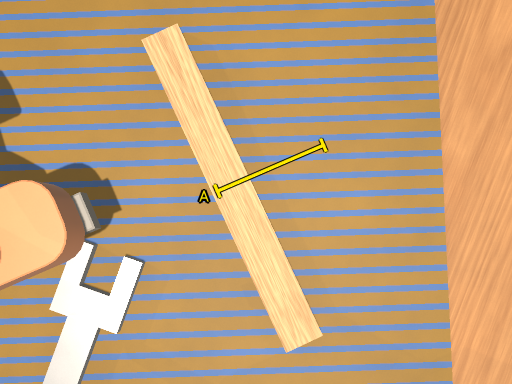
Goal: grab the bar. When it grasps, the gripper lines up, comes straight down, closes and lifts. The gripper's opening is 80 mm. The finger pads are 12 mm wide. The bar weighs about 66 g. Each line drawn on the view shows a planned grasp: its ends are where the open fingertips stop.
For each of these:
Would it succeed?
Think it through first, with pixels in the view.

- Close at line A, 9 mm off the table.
Open fingertips: (217, 191) and (323, 145)
Way in: a finger hits the bar at (211, 181).
Answer: No.
